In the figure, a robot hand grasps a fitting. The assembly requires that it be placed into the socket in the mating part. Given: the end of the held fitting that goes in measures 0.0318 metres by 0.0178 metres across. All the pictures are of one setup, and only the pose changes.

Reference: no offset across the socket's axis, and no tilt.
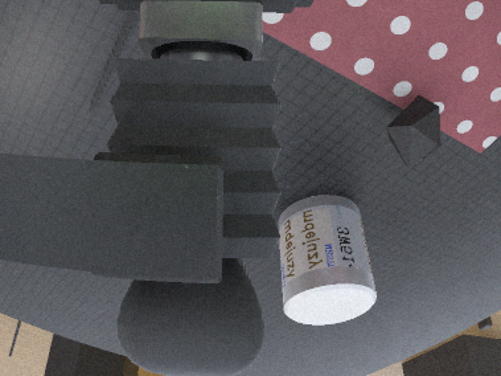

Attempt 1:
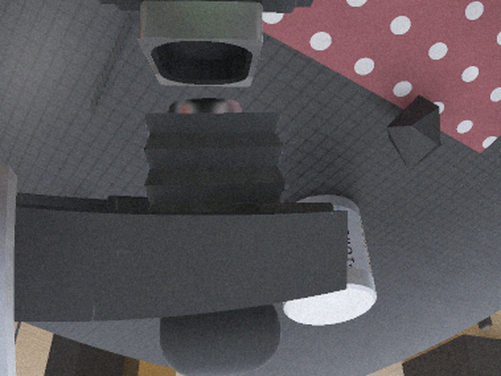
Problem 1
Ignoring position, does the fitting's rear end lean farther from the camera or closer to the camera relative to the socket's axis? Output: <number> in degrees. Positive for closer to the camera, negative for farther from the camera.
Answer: 3
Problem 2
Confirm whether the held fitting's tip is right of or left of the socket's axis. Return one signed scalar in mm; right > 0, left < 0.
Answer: 0.2
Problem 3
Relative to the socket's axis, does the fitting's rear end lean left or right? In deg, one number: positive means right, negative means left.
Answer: 3
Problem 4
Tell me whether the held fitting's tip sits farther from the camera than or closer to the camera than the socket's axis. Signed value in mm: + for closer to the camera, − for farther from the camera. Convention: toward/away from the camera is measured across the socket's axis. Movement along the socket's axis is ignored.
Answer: -17.6
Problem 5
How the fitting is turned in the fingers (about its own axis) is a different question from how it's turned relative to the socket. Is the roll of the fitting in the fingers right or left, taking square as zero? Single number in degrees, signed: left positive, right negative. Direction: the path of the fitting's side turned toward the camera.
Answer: 25
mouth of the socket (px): [202, 66]

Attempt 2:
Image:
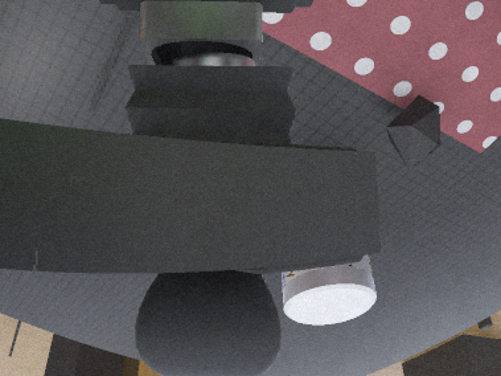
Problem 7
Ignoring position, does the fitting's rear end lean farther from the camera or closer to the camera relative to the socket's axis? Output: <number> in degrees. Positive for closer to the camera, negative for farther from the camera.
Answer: 0
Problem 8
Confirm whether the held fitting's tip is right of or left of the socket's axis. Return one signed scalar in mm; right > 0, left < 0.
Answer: 2.6
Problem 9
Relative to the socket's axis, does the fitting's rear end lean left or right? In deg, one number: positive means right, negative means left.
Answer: 0
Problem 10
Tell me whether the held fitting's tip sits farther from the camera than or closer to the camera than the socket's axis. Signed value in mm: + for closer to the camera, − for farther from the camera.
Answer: 0.2
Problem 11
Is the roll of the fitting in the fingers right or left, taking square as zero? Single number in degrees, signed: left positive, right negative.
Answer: 28
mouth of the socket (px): [202, 66]

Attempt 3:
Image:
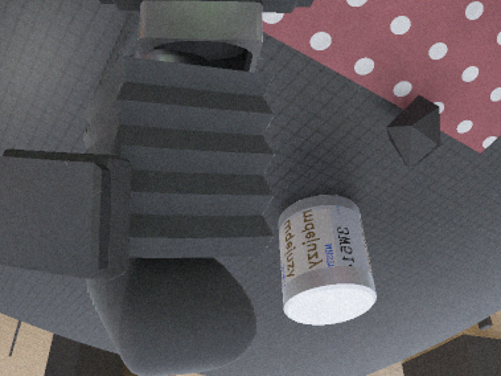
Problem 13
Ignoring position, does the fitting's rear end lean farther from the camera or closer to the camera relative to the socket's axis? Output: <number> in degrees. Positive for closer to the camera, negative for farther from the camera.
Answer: 0
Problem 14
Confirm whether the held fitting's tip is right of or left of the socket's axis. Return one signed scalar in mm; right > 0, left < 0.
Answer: -9.5
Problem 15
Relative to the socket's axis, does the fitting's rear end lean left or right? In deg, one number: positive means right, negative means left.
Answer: 0
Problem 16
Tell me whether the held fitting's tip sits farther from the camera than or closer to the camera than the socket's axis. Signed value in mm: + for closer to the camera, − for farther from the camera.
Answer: -1.1
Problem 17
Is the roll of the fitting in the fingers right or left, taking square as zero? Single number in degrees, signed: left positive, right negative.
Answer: -29
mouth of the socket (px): [202, 66]

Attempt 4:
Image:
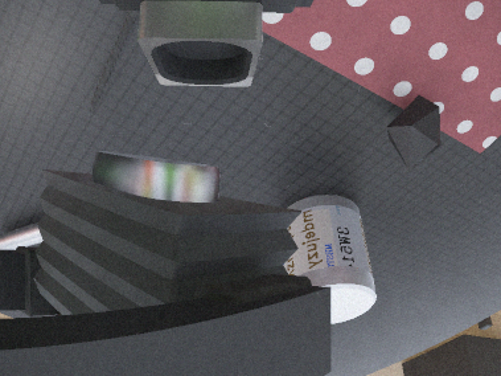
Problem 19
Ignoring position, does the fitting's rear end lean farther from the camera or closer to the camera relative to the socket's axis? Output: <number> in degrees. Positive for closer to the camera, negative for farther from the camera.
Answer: -6
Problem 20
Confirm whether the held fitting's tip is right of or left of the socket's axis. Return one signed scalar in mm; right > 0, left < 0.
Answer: -9.7
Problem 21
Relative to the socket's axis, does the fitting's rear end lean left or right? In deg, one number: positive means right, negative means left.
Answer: -4
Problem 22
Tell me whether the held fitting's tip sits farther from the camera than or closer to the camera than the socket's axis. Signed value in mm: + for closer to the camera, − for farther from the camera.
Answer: 3.7
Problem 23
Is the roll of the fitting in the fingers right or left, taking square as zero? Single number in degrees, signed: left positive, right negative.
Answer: 4
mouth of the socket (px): [202, 66]

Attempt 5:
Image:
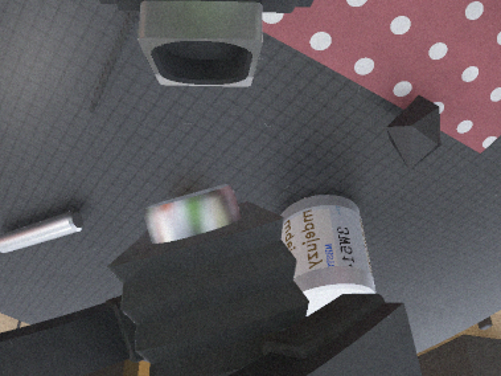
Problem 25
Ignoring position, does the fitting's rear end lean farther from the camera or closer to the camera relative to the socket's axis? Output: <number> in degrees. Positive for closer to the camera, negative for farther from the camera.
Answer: -1
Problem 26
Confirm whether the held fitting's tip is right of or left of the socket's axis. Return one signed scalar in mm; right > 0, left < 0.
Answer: -2.3
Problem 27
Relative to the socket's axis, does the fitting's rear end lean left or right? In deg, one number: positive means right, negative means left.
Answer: 18
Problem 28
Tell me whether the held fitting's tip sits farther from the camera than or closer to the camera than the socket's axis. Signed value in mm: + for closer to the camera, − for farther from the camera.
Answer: 2.8
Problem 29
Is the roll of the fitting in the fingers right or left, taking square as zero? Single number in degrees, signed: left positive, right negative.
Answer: 31
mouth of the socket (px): [202, 66]

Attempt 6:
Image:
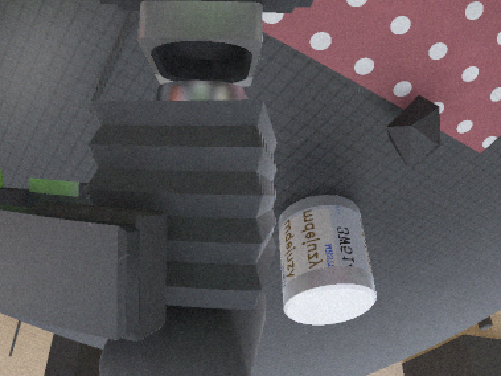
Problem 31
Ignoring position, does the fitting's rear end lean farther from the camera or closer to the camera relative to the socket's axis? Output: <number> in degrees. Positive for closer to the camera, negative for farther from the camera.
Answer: 0
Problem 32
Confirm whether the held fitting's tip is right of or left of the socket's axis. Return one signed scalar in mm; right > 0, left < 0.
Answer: 1.2
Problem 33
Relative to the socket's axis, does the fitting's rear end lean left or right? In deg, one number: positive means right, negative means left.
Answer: 0
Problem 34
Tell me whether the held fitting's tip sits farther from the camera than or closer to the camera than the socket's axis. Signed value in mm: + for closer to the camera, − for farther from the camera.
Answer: 3.3
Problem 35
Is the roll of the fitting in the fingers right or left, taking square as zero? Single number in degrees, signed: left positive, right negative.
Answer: -8
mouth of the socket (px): [202, 66]
